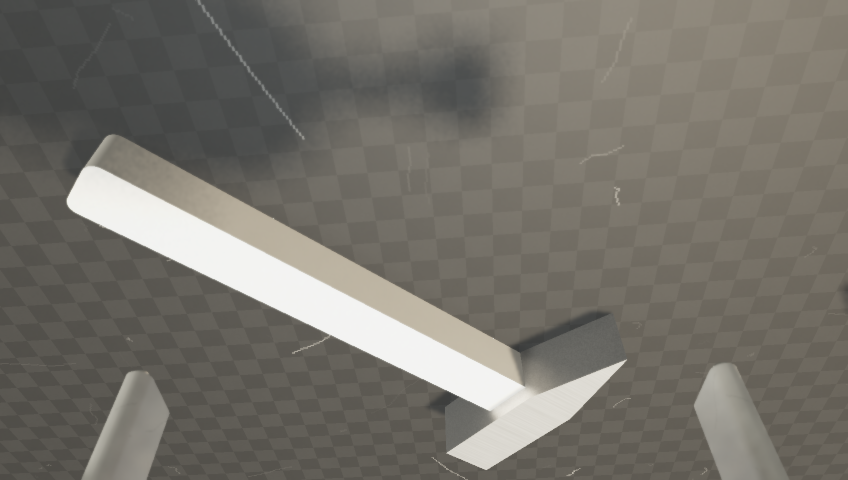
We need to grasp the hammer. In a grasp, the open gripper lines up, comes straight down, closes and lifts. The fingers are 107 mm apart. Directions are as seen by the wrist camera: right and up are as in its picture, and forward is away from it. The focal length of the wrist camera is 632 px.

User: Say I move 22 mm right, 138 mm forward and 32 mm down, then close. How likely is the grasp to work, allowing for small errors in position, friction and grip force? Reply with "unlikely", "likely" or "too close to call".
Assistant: likely

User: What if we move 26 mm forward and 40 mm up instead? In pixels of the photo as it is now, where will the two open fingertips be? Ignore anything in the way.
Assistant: [208, 200] and [651, 193]

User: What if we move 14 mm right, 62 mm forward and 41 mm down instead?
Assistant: [297, 477] and [656, 472]

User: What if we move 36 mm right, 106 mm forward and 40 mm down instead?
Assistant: [380, 429] and [671, 425]
